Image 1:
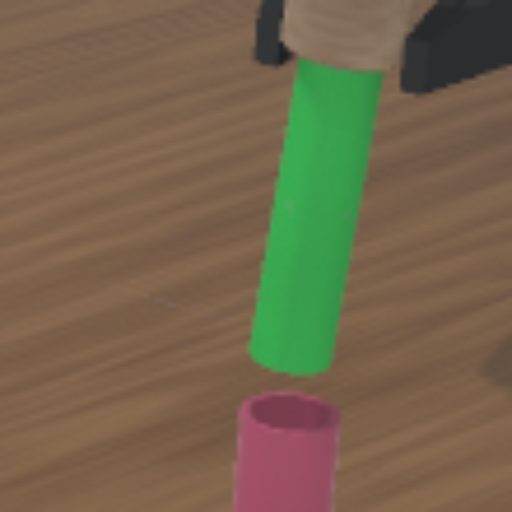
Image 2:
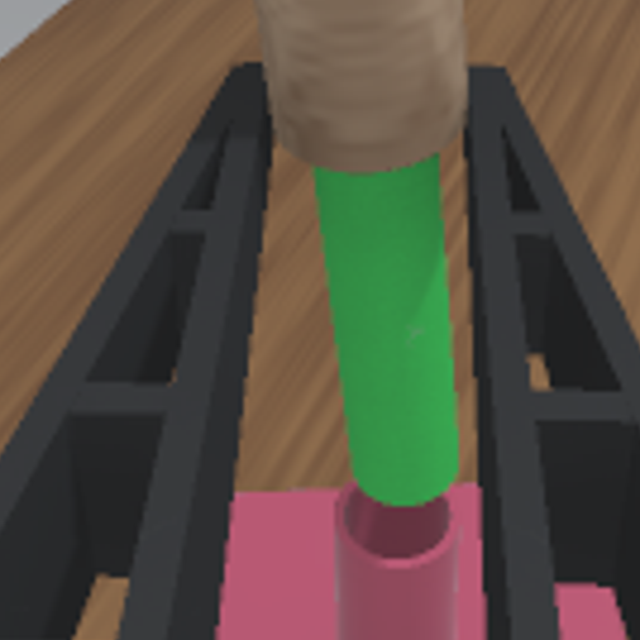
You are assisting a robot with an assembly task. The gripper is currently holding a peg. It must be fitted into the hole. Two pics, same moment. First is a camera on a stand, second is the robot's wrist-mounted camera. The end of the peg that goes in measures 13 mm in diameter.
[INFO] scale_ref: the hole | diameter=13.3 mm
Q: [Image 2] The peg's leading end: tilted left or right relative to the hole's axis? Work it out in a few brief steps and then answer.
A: Leading end at [405, 462]
50 mm back along its center line: [371, 126]
If it were straight, that would be at [410, 122]
The difference has a component of 38.8 px left
At about 9.92 px/mm, that's 38.8 / 9.92 = 3.9 mm
Its rear end leans asin(3.9 / 50) = 4° that way, so its leading end points right
Final answer: right

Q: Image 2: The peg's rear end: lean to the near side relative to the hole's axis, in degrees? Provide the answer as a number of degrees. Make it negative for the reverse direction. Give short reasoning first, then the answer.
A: If it were straight, the peg would be seen about 41° from end-on
It's seen about 41° from end-on
Its rear end leans 41 - 41 = 0°
Final answer: 0
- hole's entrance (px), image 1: [290, 412]
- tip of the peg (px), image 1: [290, 356]
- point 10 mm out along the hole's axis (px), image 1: [296, 354]
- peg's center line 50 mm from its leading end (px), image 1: [342, 56]
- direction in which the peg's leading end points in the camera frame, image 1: [-0.14, 0.91, 0.39]
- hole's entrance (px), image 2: [397, 514]
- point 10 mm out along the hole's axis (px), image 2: [397, 458]
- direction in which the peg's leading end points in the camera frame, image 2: [0.08, 0.83, 0.55]
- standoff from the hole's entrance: 9.5 mm
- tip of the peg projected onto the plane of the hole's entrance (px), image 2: [404, 514]
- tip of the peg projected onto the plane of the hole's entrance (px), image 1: [285, 411]
